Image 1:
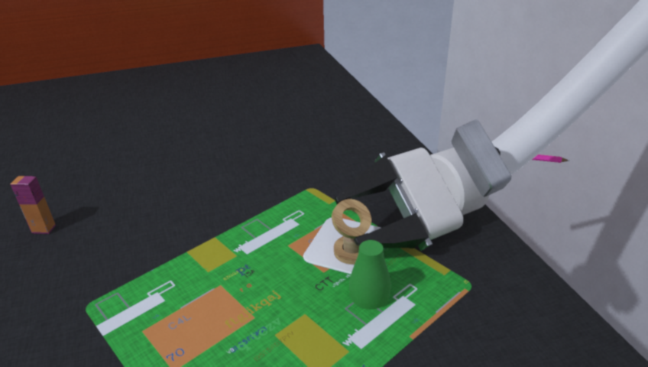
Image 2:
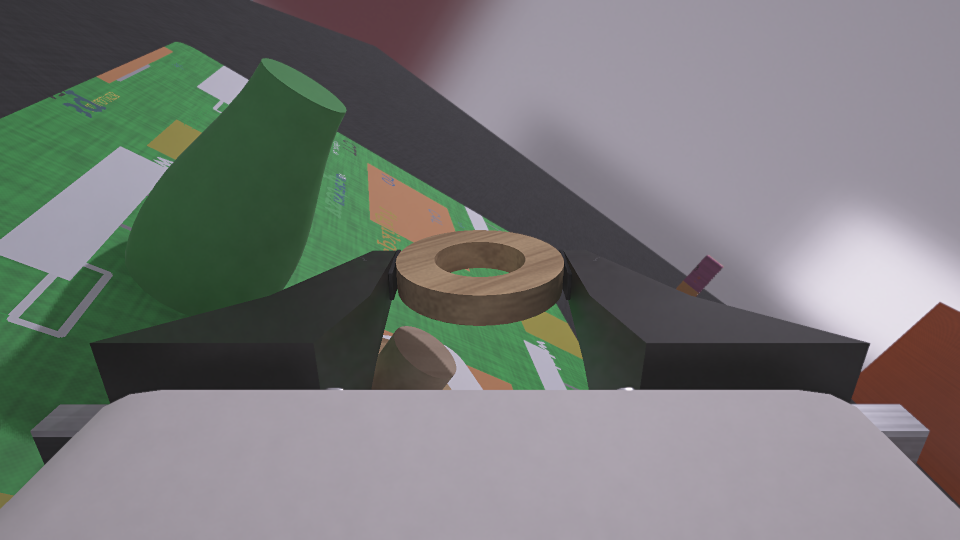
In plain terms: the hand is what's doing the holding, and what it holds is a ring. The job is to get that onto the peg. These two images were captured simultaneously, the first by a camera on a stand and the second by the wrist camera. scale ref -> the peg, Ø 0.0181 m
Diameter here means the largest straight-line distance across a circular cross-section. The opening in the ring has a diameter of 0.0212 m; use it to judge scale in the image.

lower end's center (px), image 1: (350, 220)
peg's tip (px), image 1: (352, 236)
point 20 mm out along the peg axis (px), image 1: (352, 221)
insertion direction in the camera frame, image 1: [0.03, 0.83, 0.55]
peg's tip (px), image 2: (425, 351)
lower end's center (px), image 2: (479, 285)
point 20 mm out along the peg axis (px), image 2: (471, 290)
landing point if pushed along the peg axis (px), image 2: (431, 350)
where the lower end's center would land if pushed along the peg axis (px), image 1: (350, 236)
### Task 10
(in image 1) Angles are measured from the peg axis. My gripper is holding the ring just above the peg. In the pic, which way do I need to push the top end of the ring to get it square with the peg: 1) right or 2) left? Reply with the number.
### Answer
2
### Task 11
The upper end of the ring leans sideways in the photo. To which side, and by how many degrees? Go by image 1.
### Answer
Right, 19°
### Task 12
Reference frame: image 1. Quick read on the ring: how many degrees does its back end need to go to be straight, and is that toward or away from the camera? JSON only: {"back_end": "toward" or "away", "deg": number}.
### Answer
{"back_end": "away", "deg": 30}
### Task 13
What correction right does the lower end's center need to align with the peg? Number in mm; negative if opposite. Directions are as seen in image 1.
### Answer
2.4
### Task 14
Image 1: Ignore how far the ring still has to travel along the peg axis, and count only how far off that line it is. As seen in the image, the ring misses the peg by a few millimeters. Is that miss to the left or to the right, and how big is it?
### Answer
To the left, 2.4 mm
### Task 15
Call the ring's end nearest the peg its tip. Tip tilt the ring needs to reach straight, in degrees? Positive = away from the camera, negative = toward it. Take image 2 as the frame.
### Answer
-11°
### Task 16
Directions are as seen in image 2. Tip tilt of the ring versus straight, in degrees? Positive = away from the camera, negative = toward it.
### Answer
+11°
